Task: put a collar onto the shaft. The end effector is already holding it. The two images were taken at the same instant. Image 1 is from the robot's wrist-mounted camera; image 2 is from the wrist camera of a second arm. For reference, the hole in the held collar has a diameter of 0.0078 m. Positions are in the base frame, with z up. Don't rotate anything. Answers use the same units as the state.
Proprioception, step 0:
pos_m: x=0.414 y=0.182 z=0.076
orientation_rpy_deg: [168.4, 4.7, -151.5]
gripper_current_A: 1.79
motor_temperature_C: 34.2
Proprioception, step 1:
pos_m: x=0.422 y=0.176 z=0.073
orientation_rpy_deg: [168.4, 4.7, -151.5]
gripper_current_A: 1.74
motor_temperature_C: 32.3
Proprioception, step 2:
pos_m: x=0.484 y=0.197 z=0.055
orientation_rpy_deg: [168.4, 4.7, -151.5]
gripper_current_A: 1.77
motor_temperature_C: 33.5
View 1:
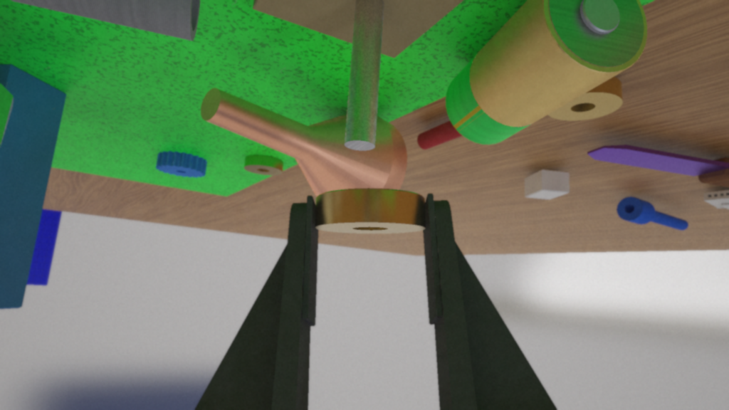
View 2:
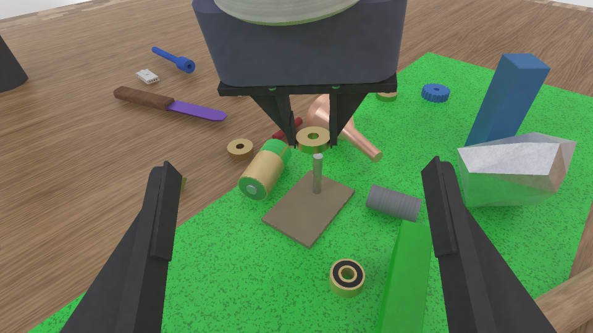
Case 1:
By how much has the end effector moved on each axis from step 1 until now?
x=0.062 y=0.021 z=-0.018

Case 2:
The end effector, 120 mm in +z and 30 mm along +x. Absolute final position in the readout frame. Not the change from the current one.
x=0.514 y=0.197 z=0.175

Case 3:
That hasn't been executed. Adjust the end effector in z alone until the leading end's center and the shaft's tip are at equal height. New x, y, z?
x=0.484 y=0.197 z=0.042

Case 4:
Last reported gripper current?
1.77 A
